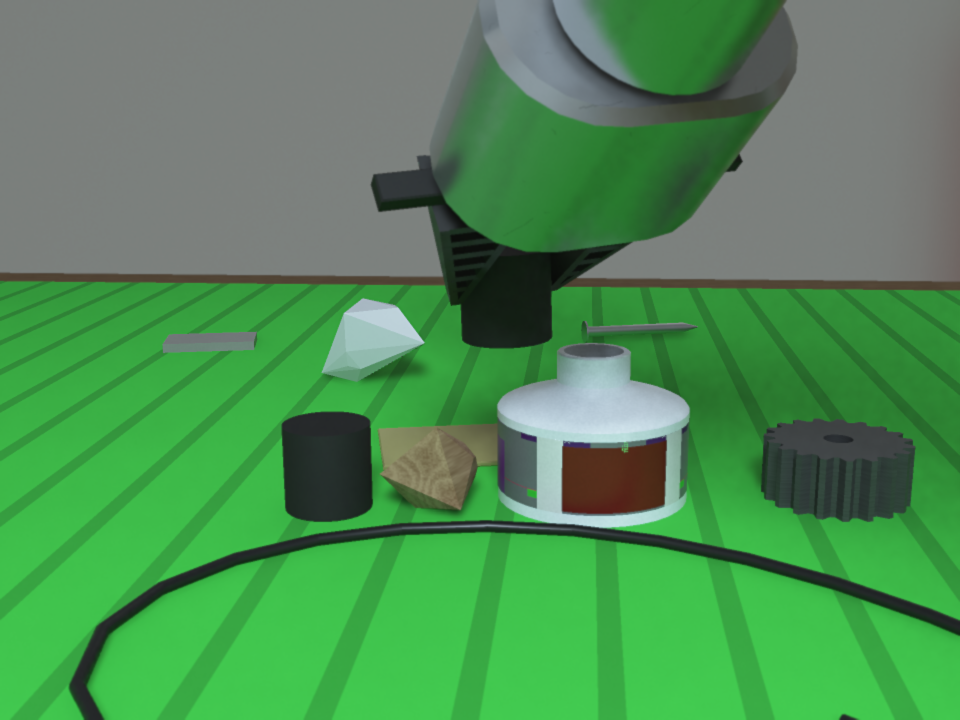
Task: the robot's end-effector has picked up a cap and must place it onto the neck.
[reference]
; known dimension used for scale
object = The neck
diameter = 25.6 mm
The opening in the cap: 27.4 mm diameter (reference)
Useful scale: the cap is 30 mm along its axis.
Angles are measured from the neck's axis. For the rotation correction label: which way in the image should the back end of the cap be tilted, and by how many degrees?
Right, 2°
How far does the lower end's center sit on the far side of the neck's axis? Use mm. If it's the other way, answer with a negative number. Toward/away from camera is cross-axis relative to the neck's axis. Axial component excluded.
-16.1
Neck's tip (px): (593, 350)
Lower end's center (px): (507, 338)
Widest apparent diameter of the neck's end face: 70 px
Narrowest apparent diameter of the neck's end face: 16 px
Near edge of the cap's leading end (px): (505, 348)
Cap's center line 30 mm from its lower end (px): (504, 249)
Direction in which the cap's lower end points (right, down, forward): [0.03, 0.97, 0.24]
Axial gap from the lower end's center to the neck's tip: 7.7 mm
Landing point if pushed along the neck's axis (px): (507, 360)
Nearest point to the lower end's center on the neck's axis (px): (594, 329)
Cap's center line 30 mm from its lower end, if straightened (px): (507, 249)
